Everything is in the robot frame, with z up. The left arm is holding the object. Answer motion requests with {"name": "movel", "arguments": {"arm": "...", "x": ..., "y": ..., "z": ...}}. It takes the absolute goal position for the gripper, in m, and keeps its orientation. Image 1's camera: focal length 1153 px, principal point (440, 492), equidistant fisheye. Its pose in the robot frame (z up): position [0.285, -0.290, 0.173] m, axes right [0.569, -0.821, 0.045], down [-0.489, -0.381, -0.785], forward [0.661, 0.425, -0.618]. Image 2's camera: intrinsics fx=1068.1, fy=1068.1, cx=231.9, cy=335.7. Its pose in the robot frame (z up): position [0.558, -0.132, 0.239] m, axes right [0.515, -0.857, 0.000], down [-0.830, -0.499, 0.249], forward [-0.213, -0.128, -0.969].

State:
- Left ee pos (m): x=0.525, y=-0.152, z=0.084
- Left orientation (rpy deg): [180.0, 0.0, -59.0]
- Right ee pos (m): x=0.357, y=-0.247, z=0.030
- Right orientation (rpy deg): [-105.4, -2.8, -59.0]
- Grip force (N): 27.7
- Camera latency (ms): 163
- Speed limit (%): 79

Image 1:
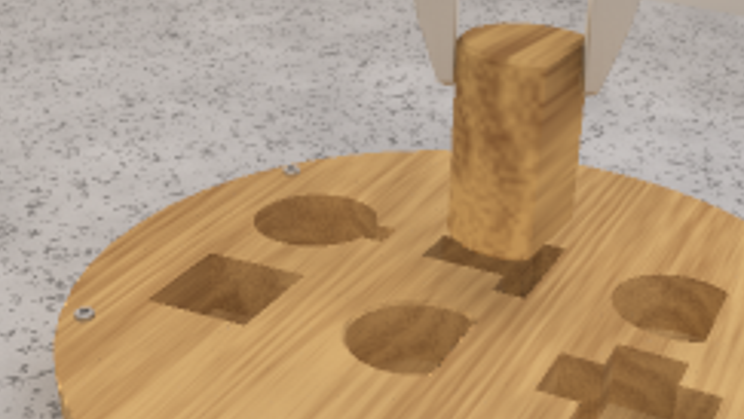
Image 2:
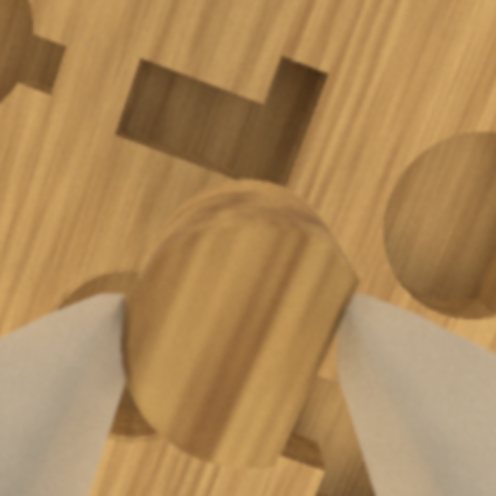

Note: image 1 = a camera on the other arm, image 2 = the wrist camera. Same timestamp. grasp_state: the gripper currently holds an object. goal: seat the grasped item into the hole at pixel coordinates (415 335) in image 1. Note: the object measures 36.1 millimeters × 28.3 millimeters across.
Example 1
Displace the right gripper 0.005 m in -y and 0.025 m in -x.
{"name": "movel", "arguments": {"arm": "right", "x": 0.332, "y": -0.252, "z": 0.030}}
